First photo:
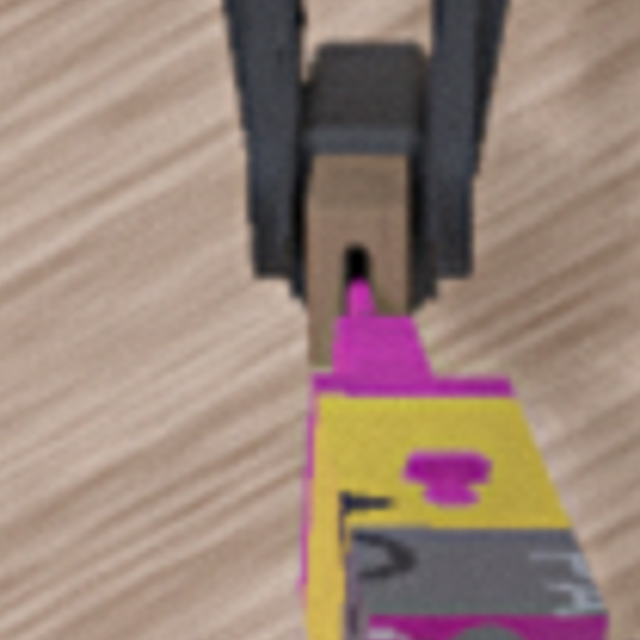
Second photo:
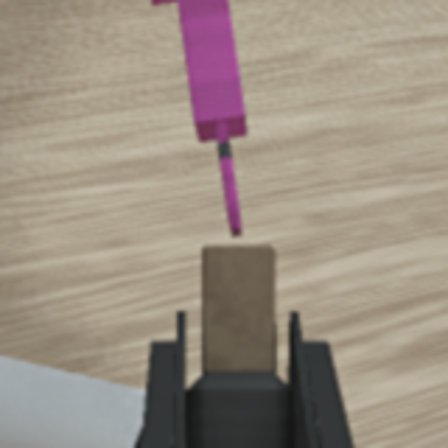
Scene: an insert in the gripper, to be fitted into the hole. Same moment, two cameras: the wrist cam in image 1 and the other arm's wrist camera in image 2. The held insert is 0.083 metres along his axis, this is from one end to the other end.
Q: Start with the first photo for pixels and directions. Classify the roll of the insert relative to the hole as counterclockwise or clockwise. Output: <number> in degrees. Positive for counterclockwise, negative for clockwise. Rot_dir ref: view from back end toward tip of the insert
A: -4

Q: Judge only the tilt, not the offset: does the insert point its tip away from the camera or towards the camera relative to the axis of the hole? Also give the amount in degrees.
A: 2° away

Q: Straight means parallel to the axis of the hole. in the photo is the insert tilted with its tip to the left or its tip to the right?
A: left

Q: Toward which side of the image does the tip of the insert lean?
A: Left
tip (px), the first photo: [355, 321]
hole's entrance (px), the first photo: [357, 290]
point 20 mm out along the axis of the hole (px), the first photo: [347, 406]
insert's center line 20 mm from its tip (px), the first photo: [387, 431]
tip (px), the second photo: [236, 232]
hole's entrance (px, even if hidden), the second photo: [236, 255]
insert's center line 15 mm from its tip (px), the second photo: [216, 92]
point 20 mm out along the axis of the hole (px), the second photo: [234, 67]
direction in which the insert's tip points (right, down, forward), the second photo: [0.13, 0.96, -0.25]
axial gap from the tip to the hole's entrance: 2.6 mm
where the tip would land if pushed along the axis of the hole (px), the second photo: [236, 258]
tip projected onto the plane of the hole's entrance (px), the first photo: [356, 307]

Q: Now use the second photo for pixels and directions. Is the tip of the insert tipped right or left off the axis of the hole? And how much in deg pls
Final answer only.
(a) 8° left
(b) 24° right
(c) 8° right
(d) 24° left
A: c
